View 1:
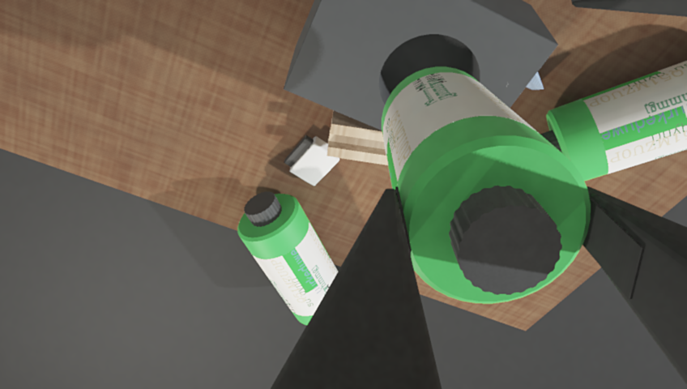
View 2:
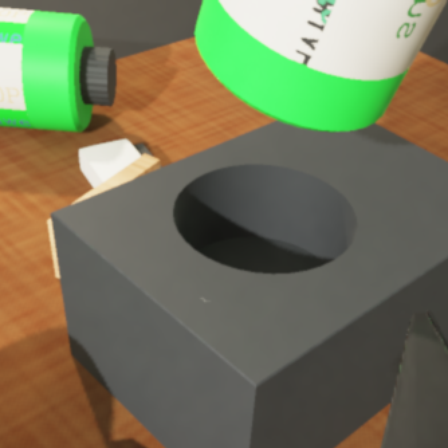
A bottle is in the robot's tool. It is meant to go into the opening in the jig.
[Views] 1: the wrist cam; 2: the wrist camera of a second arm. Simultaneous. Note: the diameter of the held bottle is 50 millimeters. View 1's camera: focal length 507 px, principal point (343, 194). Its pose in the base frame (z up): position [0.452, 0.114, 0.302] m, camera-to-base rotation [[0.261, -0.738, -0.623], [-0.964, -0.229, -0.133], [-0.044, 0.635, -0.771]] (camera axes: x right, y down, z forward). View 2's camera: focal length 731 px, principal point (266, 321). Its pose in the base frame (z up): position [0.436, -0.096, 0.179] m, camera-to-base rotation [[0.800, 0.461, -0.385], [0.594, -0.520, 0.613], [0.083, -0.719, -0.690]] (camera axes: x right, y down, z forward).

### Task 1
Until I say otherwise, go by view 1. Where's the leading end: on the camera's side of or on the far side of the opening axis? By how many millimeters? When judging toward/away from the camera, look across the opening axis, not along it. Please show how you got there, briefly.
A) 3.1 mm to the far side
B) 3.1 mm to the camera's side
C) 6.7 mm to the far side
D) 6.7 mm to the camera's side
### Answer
View 1: leading end at (436, 121), opening at (429, 82)
View 2: leading end at (292, 68), opening at (265, 214)
Let g be the gap along the axis, d the offset away from view 1's camera, and s the offset to the right in view 1
s ≈ 0.0 mm
In view 1 it looks 17.8 mm out along the axis: 0.47 g + 0.89 d = 17.8
In view 2 it looks 35.7 mm out along the axis: 0.82 g + 0.03 d - 0.58 s = 35.7
Solving: g = 43.6 mm, d = -3.1 mm
Answer: B
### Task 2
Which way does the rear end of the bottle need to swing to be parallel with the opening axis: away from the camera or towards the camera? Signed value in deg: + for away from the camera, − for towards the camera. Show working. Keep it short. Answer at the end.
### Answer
If it were straight, the bottle would be seen about 32° from end-on
It's seen about 18° from end-on
Its rear end leans 32 - 18 = 14° towards the camera, so its leading end points away from the camera
Answer: 14
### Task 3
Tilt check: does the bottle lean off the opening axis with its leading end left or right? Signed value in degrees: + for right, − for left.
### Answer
-6
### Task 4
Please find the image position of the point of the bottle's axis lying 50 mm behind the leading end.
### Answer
(456, 158)
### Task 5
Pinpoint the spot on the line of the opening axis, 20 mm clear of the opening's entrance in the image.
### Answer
(432, 101)
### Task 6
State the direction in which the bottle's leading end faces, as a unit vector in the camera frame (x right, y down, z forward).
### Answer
[0.02, -0.40, 0.92]
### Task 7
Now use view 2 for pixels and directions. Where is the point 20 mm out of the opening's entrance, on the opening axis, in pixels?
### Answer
(271, 152)
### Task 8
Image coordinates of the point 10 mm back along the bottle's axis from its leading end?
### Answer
(307, 32)
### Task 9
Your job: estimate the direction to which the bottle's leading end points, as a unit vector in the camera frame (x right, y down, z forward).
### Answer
[-0.33, 0.59, 0.74]
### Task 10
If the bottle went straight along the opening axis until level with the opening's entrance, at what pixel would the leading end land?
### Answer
(276, 215)
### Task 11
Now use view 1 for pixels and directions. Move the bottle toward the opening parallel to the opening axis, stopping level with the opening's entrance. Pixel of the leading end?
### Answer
(428, 77)
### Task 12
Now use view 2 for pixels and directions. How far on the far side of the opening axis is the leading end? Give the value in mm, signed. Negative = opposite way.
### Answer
-0.1
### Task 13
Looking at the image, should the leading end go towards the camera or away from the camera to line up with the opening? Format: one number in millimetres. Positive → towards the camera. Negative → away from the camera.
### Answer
-0.1
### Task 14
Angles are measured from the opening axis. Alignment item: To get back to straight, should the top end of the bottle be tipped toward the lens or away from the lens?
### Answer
The top end should be tipped 6° away from the lens.
